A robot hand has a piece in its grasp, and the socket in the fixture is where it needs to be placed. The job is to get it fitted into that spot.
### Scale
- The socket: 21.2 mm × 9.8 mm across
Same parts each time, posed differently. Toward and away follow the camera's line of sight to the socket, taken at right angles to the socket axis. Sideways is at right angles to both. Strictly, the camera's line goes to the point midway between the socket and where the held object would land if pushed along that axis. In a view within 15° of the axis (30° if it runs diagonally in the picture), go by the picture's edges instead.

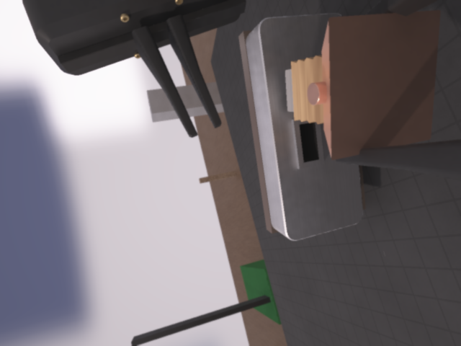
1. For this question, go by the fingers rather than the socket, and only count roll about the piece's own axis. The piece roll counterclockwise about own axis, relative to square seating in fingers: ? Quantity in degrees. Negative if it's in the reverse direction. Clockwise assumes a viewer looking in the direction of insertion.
15

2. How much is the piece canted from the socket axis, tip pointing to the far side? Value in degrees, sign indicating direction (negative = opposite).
-1

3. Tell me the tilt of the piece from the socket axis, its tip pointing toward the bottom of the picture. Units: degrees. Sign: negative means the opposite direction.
-8

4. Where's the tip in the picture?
(293, 90)

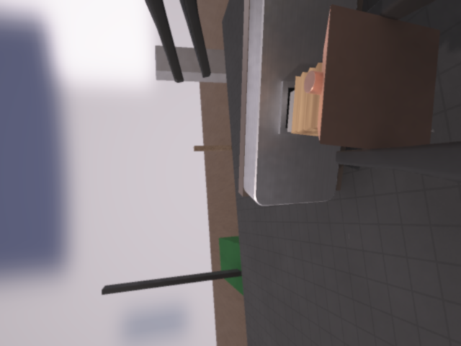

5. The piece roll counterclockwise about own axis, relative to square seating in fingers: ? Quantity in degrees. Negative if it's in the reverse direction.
0

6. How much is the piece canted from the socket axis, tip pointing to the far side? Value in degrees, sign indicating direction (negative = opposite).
1

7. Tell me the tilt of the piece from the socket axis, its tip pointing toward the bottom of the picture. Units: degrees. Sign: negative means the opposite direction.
11

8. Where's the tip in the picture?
(296, 113)

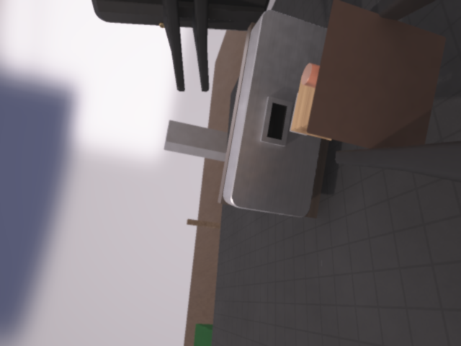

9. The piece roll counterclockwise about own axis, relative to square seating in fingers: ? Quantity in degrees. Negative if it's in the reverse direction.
-8

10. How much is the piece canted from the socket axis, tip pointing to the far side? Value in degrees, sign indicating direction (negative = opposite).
4

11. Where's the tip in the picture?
(300, 114)

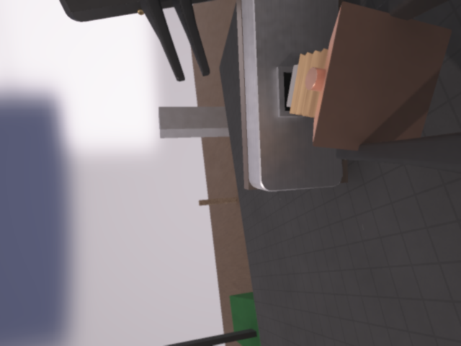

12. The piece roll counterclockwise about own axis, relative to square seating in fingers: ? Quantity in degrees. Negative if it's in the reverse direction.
0

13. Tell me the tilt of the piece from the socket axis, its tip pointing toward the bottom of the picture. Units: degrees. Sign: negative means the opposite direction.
-12

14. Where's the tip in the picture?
(297, 87)

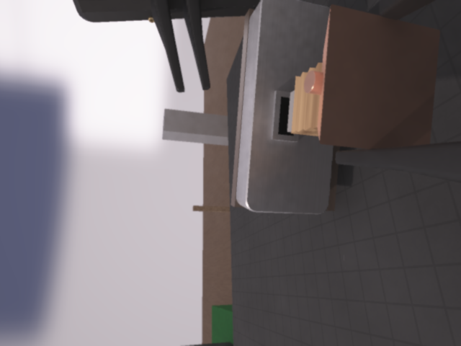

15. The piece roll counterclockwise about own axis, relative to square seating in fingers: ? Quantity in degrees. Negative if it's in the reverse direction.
0

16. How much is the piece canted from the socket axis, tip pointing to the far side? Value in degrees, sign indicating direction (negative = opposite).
0

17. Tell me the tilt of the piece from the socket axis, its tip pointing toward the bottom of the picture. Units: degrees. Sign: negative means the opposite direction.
0

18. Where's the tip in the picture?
(296, 113)

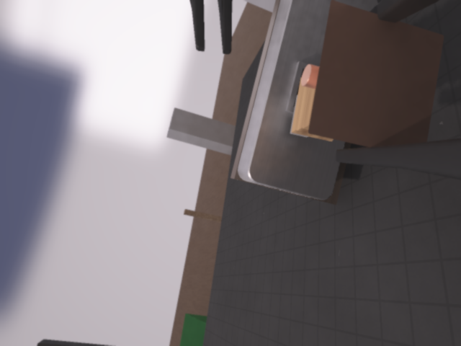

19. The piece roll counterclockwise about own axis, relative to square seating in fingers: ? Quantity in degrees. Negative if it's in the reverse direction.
-6

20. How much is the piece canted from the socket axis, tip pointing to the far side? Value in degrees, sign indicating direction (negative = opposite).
3

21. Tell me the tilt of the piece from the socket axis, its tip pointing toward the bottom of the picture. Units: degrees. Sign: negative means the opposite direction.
3

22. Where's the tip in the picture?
(300, 116)
